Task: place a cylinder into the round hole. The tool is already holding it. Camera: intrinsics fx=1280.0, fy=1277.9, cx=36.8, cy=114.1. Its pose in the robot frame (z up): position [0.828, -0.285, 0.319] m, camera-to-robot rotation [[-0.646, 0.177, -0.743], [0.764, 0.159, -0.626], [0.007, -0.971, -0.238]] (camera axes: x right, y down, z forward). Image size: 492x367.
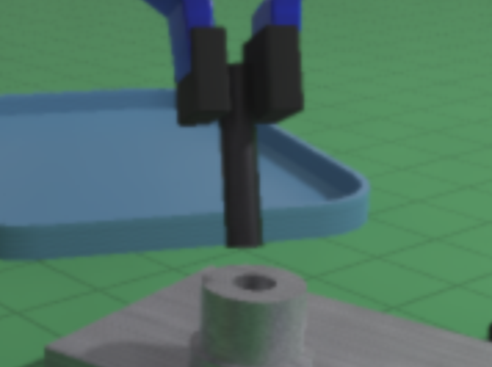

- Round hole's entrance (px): [254, 282]

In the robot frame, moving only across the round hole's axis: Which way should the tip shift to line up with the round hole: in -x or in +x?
-x

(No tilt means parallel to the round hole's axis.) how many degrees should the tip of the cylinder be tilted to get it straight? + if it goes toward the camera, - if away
-20.9°

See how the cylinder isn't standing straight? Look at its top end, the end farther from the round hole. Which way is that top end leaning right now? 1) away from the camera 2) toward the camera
1

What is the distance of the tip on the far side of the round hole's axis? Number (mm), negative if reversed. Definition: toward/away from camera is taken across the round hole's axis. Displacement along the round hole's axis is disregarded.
-2.0

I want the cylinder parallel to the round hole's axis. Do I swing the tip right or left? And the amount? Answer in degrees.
Left, 6.2°

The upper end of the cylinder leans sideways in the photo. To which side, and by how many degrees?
Left, 6.2°

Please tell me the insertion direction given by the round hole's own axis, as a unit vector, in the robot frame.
[0.00, 0.00, -1.00]

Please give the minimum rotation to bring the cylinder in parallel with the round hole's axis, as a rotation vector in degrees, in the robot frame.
[-16, 15, 0]
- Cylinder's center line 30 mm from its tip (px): [236, 100]
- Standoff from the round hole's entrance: 8.1 mm
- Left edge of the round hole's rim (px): [231, 280]
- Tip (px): [244, 247]
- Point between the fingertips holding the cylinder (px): [238, 118]
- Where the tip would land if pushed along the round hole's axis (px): [242, 285]

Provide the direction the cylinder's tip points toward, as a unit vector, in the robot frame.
[0.25, 0.27, -0.93]
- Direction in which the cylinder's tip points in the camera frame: [0.04, 0.99, -0.14]

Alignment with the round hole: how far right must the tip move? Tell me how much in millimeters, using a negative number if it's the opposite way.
2.2

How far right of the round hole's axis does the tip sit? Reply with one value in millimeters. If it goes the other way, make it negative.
-2.2
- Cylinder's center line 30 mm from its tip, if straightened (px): [251, 102]
